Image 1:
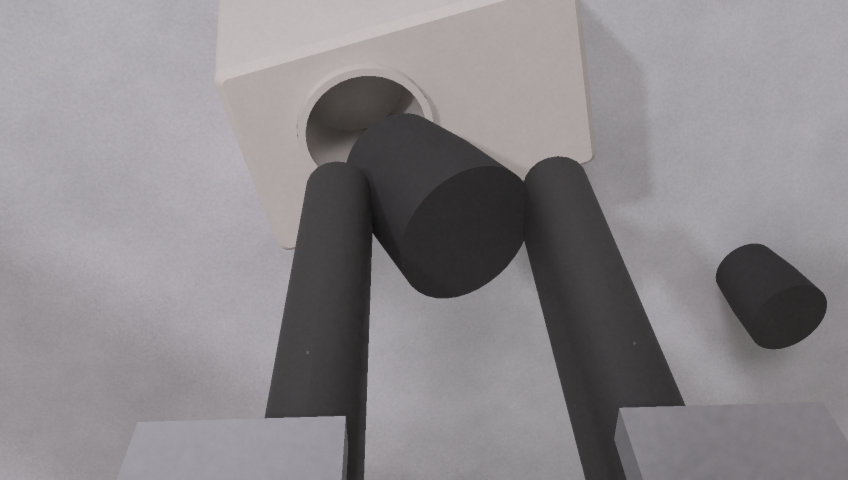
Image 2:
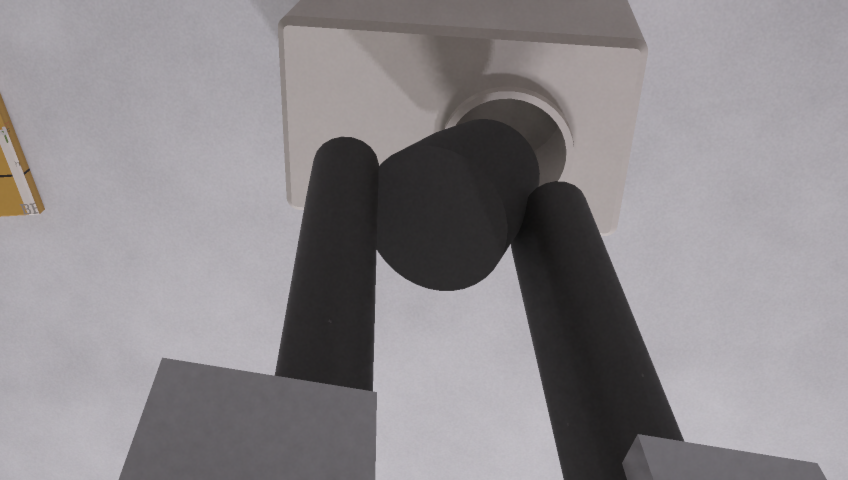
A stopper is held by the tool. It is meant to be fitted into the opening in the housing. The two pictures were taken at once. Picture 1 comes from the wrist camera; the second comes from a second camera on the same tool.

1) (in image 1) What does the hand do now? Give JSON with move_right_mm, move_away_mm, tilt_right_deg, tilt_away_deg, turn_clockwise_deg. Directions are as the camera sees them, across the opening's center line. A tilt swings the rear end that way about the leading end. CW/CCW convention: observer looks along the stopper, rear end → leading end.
{"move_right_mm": -3.4, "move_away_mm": -1.8, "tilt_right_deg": -17, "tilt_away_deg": -6, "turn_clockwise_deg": 0}
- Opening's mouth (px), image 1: (366, 133)
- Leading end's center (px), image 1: (395, 164)
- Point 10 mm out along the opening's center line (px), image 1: (373, 156)
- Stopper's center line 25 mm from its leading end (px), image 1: (463, 230)
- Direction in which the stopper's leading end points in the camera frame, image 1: [-0.47, -0.50, 0.73]
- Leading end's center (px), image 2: (487, 171)
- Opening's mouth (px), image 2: (506, 155)
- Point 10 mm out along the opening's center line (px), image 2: (504, 176)
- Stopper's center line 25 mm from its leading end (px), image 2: (436, 217)
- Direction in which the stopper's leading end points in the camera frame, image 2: [0.40, -0.36, 0.84]
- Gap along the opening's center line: 12.3 mm
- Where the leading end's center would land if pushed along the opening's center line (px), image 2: (489, 146)
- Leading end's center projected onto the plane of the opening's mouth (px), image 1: (385, 135)

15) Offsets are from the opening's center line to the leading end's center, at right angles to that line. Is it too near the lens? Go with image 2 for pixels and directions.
Yes

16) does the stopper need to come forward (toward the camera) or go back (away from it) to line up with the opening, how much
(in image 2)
back, 1.7 mm
